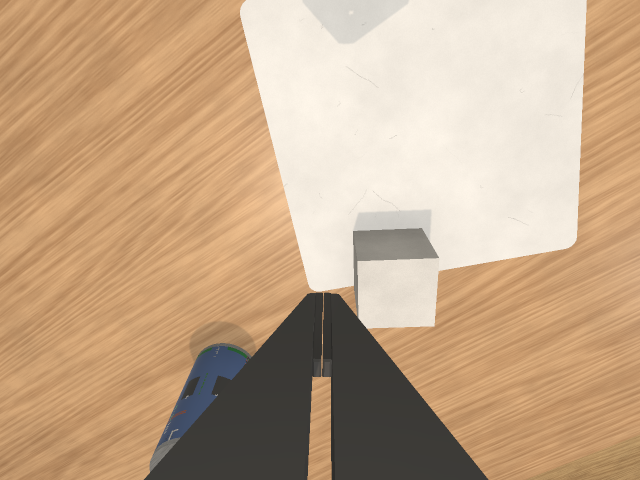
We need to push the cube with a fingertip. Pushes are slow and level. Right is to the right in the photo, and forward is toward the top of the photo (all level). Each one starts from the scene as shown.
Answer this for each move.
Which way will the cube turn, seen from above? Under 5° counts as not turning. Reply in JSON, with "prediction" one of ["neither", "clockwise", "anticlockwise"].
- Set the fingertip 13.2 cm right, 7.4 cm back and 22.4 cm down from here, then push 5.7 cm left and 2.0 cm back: {"prediction": "neither"}
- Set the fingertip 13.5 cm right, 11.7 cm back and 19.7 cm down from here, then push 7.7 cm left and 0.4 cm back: {"prediction": "clockwise"}
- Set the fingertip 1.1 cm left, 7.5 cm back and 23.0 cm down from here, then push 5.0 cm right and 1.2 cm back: {"prediction": "clockwise"}
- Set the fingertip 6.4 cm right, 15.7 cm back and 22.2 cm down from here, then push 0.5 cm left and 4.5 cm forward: {"prediction": "neither"}
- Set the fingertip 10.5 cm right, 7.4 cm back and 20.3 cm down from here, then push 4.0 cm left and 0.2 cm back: {"prediction": "anticlockwise"}
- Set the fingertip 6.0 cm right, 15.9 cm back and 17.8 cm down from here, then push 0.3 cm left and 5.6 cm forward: {"prediction": "neither"}
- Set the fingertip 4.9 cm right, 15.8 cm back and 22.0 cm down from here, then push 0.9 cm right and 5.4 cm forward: {"prediction": "neither"}
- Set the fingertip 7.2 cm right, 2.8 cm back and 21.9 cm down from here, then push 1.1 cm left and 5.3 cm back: {"prediction": "neither"}
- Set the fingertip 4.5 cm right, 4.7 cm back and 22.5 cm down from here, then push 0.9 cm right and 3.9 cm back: {"prediction": "neither"}
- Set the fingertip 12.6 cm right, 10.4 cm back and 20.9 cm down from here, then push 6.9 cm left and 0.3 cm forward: {"prediction": "neither"}
